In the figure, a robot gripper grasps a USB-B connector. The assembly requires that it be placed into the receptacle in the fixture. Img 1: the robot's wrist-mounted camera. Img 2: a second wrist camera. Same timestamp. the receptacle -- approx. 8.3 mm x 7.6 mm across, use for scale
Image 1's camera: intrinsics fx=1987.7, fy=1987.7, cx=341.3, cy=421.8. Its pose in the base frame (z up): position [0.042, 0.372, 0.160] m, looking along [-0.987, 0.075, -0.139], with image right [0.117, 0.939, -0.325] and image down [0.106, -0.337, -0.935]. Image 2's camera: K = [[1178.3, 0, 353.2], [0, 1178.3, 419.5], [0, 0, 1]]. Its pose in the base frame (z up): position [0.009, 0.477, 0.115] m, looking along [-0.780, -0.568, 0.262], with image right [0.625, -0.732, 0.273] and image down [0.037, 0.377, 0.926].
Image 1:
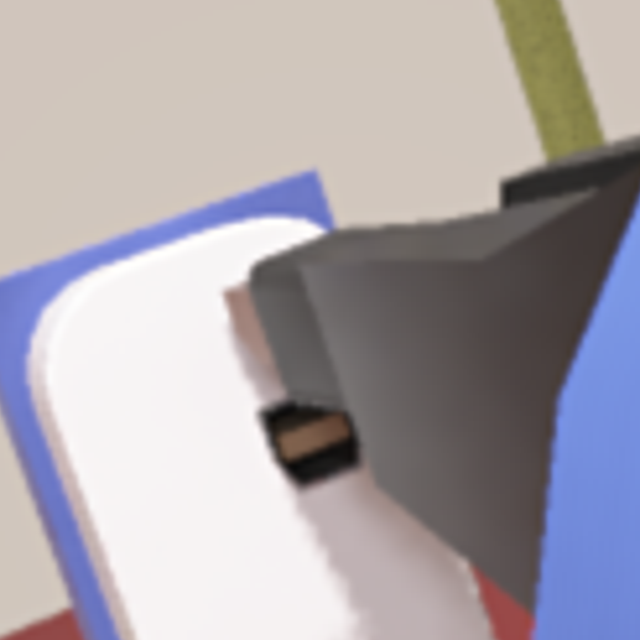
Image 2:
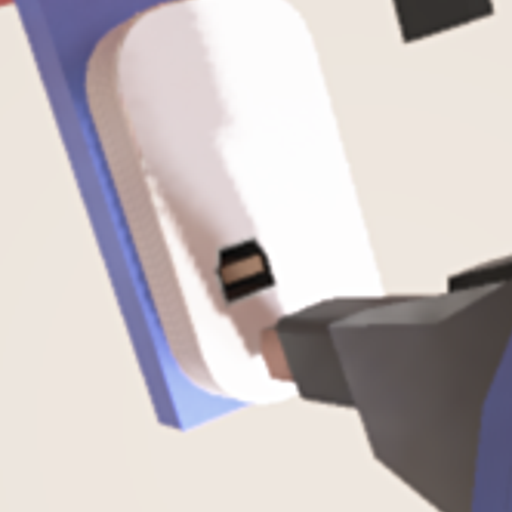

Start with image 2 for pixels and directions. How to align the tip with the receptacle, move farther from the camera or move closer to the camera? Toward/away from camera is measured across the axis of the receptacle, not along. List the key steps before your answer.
Image 2: tip at (285, 346), receptacle at (244, 269)
Image 1: tip at (274, 313), receptacle at (316, 436)
Let g be the gap along the axis, d the offset away from image 2's camera, and s the offset downward in image 2
s ≈ 10.9 mm
In image 2 it looks 5.5 mm out along the axis: 0.41 g + 0.91 d - 0.07 s = 5.5
In image 1 it looks -5.7 mm out along the axis: 0.27 g - 0.95 d - 0.18 s = -5.7
Solving: g = 4.0 mm, d = 5.1 mm
So: Closer
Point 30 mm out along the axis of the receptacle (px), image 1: (422, 458)
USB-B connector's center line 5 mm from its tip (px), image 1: (292, 314)
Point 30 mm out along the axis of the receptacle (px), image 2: (344, 266)
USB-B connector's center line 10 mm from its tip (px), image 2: (312, 348)
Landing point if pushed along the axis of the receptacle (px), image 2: (273, 345)
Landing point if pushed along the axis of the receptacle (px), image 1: (263, 313)
